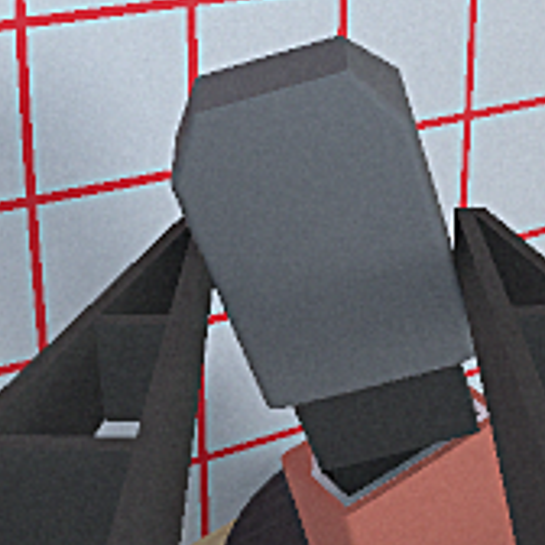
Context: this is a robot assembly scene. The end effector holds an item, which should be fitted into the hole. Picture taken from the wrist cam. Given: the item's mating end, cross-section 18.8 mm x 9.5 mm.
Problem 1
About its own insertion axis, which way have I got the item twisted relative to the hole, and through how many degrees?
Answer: Clockwise, through 31 degrees.
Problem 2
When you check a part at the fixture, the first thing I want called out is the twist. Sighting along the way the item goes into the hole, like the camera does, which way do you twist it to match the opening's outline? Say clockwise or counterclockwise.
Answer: counterclockwise
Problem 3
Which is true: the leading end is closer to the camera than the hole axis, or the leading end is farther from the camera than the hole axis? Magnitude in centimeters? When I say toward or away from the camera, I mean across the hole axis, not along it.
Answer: 0.1 cm closer
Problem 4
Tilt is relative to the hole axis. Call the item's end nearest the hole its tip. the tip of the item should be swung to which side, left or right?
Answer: left
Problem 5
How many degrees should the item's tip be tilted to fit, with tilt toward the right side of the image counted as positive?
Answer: -4°
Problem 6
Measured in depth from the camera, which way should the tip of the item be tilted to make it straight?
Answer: Toward the camera
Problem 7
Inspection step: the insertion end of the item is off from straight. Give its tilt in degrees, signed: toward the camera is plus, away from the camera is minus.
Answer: -2°
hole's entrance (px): [392, 435]
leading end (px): [397, 426]
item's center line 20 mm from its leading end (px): [350, 298]
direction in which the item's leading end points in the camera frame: [0.29, 0.85, 0.44]
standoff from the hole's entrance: 0.2 cm
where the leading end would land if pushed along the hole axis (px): [400, 440]
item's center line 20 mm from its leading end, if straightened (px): [362, 291]
